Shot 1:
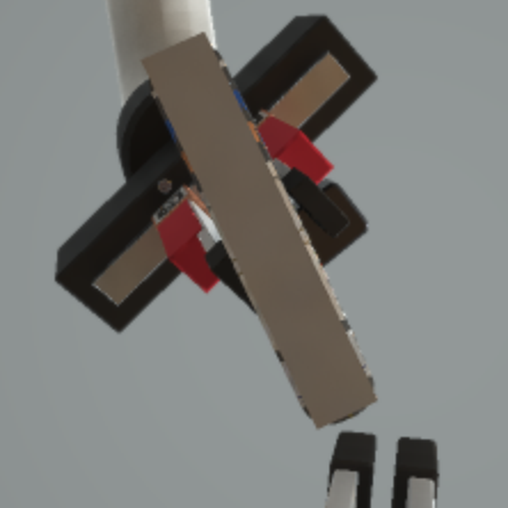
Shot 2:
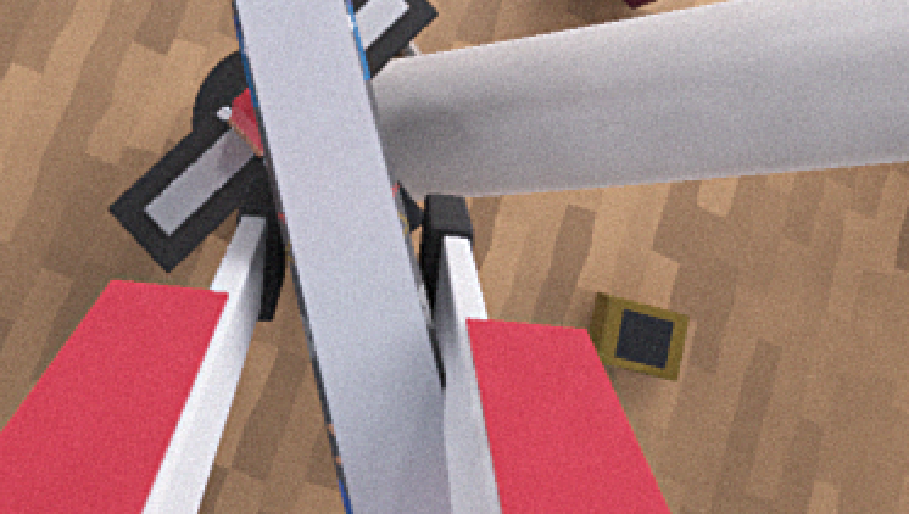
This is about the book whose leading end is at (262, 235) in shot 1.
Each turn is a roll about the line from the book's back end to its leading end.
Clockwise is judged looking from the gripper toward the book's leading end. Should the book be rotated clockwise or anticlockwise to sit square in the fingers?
Clockwise

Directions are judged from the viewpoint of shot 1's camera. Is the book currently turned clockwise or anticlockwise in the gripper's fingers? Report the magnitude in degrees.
20° clockwise

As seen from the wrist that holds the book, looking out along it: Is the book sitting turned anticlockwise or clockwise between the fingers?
Anticlockwise

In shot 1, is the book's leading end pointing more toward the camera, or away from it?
Toward
